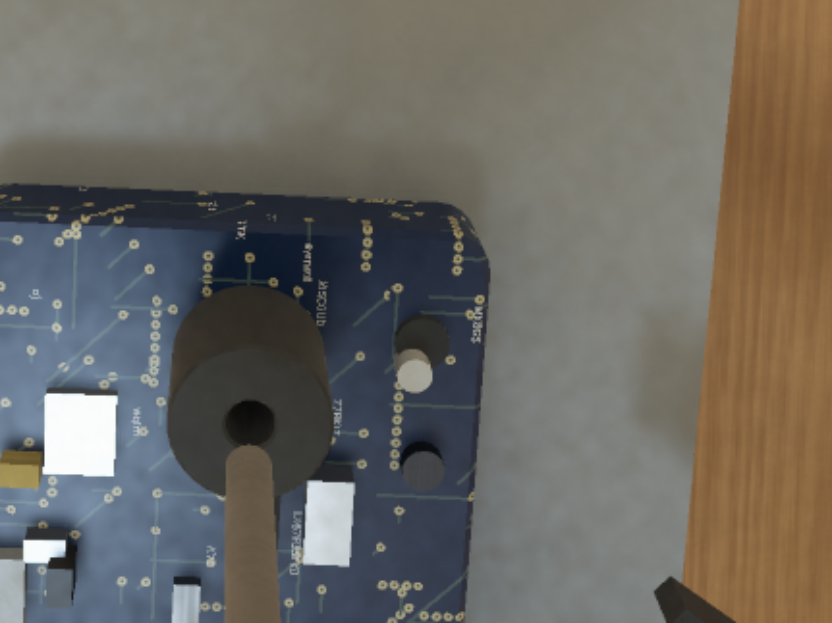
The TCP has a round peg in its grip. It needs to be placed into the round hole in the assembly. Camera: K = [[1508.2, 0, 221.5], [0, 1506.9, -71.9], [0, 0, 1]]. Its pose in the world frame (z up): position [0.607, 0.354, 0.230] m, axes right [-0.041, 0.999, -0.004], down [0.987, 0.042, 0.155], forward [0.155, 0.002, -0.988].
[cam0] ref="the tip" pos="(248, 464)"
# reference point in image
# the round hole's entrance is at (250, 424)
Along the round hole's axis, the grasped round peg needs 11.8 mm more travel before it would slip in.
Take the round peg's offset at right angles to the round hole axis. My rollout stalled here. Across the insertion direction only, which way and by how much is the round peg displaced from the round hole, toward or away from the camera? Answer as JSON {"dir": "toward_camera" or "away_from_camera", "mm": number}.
{"dir": "toward_camera", "mm": 2}
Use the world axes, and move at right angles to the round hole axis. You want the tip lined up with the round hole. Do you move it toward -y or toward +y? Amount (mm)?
0 mm
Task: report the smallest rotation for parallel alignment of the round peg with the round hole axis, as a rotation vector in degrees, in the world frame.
[0, 0, 0]
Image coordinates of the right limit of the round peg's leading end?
(266, 463)
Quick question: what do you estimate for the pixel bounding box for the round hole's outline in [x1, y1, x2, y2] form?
[225, 401, 275, 447]
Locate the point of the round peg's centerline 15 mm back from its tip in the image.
(250, 547)
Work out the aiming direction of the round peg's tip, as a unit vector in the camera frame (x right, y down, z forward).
[0.00, -0.16, 0.99]
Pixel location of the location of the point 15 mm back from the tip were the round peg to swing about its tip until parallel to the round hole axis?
(250, 547)
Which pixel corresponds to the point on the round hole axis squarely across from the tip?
(252, 480)
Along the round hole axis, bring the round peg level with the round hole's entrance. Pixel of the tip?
(247, 409)
